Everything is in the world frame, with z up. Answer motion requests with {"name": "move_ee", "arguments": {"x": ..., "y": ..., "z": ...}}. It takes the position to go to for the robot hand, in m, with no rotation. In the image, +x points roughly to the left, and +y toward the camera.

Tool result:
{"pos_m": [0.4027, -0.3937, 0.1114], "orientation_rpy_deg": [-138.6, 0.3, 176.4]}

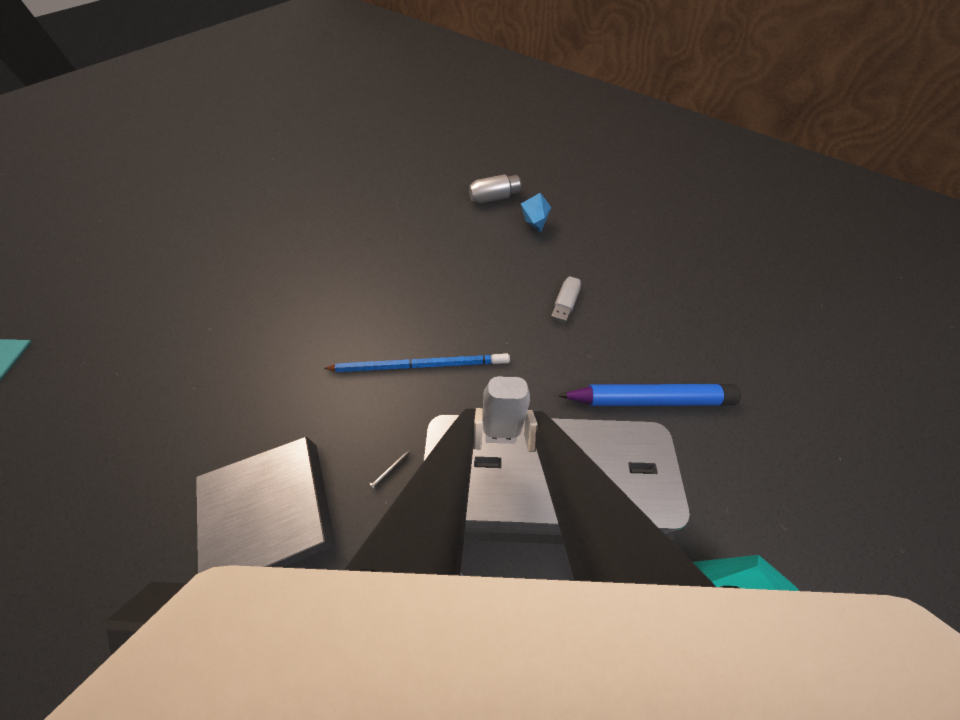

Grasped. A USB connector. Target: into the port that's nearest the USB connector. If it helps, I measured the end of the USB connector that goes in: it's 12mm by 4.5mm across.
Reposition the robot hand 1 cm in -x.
{"name": "move_ee", "arguments": {"x": 0.3927, "y": -0.3937, "z": 0.1114}}
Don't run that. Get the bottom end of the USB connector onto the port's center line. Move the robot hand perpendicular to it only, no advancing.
{"name": "move_ee", "arguments": {"x": 0.4074, "y": -0.3922, "z": 0.1114}}
